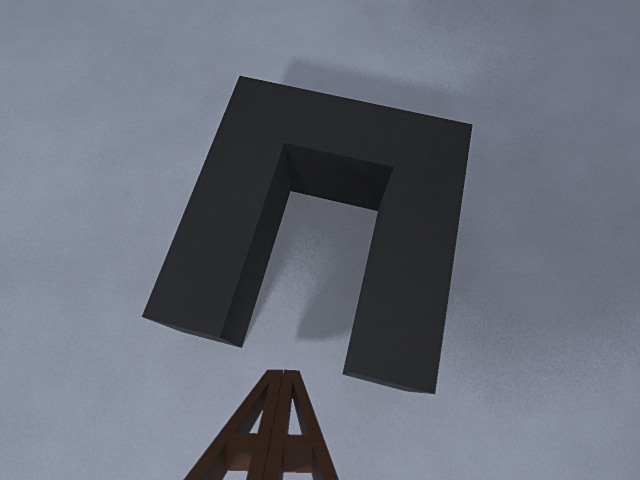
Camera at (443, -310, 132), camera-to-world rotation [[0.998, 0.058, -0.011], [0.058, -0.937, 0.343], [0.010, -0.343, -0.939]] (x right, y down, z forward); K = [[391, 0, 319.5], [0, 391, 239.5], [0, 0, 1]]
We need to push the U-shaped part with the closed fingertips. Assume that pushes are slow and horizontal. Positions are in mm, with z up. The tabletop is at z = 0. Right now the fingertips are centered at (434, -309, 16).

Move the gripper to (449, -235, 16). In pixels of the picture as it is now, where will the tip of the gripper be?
(346, 153)

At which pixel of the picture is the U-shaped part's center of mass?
(325, 217)

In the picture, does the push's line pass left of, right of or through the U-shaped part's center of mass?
Through it

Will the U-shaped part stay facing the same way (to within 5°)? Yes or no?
Yes
